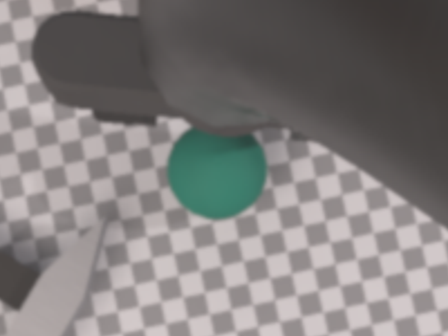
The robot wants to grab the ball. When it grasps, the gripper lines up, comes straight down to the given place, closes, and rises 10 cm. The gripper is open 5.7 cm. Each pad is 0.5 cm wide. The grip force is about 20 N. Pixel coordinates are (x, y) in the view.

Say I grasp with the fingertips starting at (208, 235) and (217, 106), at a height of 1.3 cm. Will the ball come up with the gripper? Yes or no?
Yes
